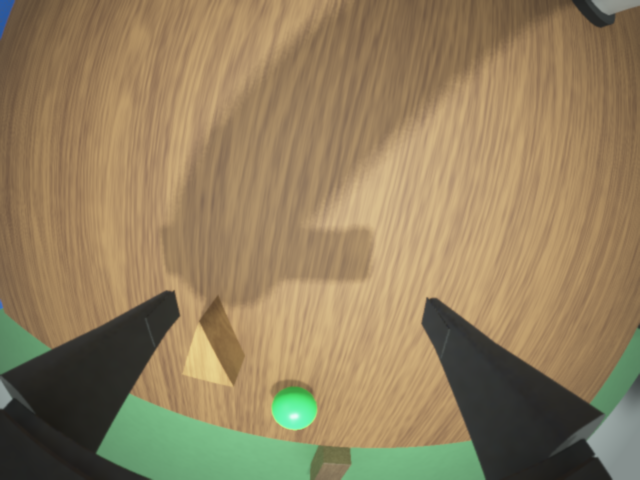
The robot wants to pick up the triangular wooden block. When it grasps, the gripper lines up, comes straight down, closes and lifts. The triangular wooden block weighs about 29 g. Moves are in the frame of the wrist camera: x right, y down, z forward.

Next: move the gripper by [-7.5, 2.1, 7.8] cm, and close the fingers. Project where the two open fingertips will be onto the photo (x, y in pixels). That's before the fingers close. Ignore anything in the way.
[148, 300] and [273, 311]

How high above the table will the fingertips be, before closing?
1.6 cm

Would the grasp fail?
No

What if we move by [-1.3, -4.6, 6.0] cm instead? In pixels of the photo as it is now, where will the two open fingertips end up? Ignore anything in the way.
[205, 211] and [368, 212]

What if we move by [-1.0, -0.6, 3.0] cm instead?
[188, 279] and [384, 285]
